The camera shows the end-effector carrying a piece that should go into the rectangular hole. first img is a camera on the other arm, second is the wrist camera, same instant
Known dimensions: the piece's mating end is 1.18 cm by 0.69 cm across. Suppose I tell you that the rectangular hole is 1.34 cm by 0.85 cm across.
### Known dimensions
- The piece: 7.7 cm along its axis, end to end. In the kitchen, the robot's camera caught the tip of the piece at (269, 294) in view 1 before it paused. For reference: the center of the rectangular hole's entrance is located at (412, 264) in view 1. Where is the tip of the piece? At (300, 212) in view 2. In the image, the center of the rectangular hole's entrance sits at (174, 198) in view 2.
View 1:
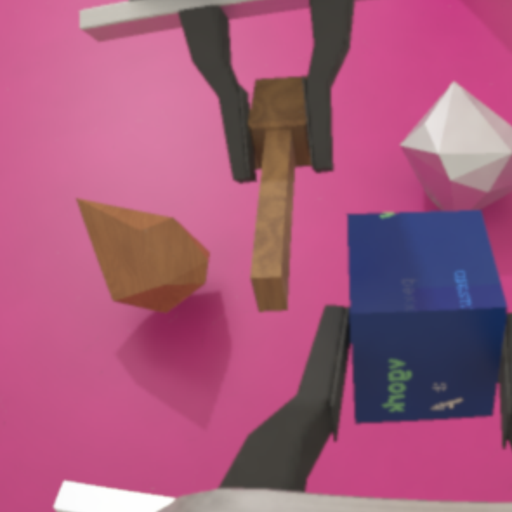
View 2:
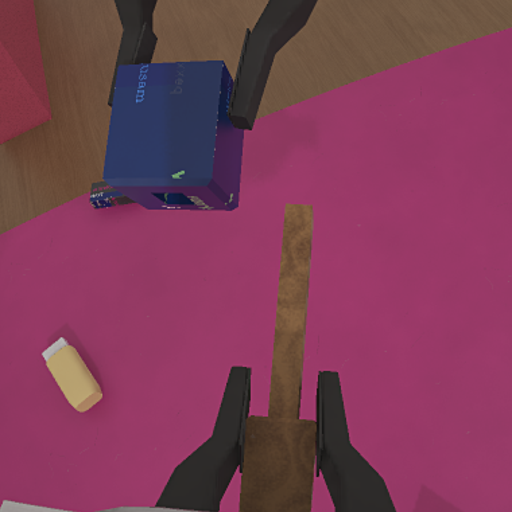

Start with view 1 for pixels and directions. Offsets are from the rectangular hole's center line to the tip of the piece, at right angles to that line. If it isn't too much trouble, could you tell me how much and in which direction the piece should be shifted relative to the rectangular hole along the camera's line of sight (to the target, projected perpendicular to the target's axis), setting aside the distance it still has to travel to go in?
9.2 mm toward the camera
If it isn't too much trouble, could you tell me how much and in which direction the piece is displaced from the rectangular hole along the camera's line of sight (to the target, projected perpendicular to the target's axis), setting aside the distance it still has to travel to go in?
9.2 mm away from the camera
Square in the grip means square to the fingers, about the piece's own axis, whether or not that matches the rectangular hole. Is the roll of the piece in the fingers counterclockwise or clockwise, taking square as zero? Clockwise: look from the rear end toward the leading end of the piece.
counterclockwise
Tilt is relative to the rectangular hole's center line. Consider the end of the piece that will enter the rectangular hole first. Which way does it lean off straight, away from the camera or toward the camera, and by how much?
Away from the camera, 8°
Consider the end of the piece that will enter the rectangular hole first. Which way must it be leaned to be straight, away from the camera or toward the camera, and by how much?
Toward the camera, 8°
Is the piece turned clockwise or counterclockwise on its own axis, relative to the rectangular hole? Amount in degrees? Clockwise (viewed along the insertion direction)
clockwise, 3°
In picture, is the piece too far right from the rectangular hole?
No
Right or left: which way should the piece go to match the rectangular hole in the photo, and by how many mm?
Right, 31.9 mm
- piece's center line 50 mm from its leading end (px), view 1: (280, 155)
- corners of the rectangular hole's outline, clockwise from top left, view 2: (150, 192), (182, 192), (196, 204), (166, 204)
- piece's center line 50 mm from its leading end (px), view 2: (285, 404)
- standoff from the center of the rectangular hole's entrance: 1.0 mm
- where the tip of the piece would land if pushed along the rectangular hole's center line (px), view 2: (300, 208)
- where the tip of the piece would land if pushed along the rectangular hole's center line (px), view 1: (269, 297)
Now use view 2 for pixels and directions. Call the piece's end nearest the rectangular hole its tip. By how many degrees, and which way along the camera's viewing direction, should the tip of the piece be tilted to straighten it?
8° toward the camera
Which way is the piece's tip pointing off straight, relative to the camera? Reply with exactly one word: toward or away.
away
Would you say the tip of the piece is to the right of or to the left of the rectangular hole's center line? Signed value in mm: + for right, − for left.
+33.1
